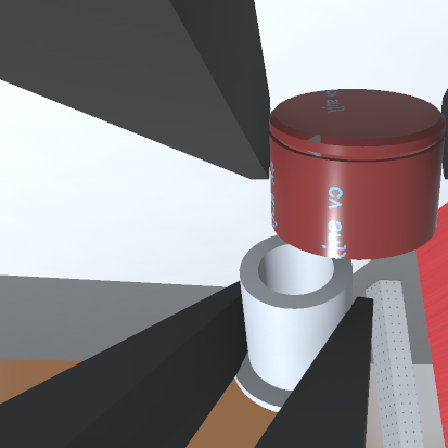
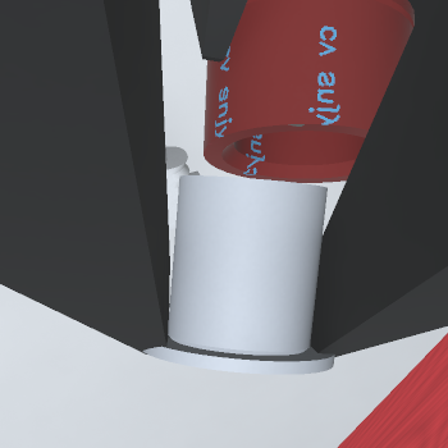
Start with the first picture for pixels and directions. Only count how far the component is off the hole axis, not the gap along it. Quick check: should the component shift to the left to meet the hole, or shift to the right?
It should shift to the right.

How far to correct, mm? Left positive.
-12.0 mm

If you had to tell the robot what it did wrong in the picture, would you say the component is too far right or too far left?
I'd say it's too far left.

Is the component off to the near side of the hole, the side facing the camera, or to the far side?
near

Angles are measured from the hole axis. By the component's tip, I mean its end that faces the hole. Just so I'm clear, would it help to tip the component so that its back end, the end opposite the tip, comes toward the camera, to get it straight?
Yes

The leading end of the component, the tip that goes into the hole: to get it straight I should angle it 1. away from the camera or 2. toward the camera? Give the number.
1

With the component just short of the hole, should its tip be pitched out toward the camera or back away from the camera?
Back away from the camera
